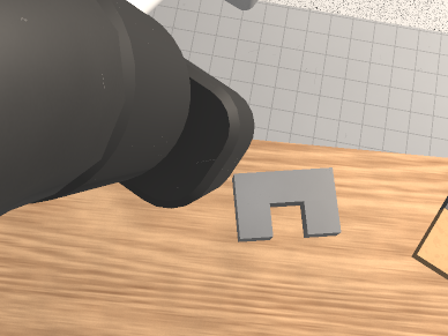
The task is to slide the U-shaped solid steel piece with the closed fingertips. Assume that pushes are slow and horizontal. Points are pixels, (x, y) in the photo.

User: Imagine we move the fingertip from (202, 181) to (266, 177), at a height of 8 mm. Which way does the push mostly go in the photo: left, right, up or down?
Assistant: right

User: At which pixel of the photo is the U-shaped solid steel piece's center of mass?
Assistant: (284, 201)

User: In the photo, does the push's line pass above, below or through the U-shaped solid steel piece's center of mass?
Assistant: Above it

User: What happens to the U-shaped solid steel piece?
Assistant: It slides, and turns clockwise by about 25° (seen from above).
